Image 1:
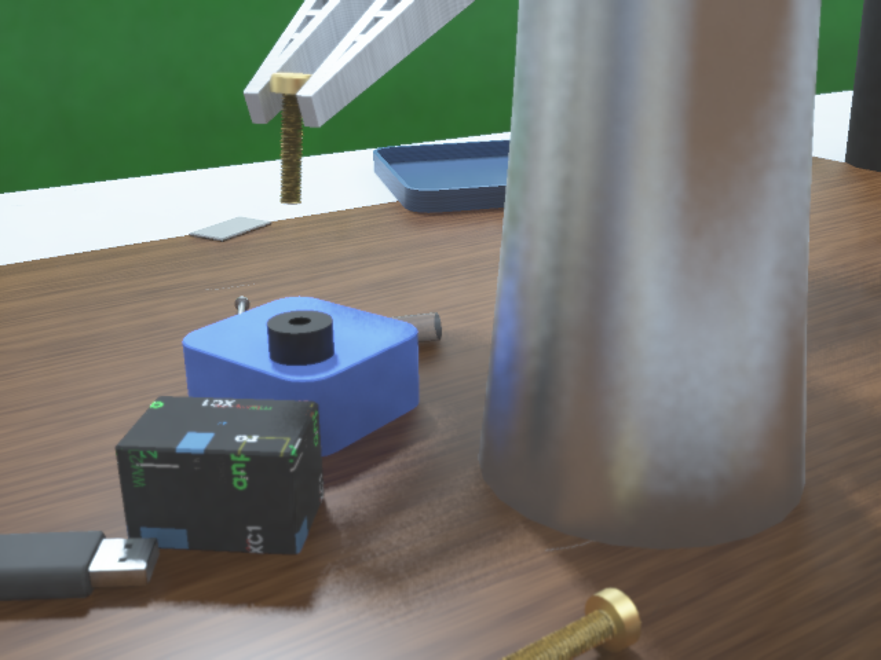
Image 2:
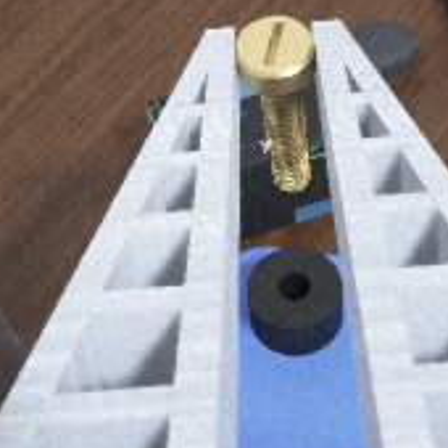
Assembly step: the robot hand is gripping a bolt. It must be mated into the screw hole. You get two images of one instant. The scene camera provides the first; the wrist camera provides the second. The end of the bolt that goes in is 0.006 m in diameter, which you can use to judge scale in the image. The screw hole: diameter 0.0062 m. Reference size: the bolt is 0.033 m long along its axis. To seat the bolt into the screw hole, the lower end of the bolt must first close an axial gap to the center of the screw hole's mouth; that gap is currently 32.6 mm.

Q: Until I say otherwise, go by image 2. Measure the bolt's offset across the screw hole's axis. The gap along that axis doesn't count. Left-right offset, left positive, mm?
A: -1 mm

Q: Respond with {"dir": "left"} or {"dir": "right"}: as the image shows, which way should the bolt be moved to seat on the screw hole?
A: {"dir": "left"}

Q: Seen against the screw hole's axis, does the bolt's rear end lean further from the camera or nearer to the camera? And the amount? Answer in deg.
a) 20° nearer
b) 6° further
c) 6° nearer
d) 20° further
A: c

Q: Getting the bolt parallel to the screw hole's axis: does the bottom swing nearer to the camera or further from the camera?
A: Nearer

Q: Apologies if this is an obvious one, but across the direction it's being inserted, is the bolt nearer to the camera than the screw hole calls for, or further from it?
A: nearer

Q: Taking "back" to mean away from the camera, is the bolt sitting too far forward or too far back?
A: too far forward

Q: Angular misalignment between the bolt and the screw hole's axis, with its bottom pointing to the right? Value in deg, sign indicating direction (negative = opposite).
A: +2

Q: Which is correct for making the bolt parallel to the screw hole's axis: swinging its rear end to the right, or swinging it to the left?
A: Right
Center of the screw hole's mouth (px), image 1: (299, 321)
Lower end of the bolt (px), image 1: (290, 202)
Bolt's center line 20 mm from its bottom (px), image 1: (292, 125)
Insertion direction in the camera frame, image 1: [0.01, 0.93, 0.36]
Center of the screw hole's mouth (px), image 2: (294, 286)
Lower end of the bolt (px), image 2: (292, 177)
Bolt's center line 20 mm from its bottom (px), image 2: (281, 101)
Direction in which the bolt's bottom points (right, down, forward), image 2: [0.06, 0.62, 0.78]
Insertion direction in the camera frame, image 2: [0.03, 0.70, 0.71]
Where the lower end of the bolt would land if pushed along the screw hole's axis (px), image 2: (300, 291)
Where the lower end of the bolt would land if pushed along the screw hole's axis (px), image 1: (298, 319)
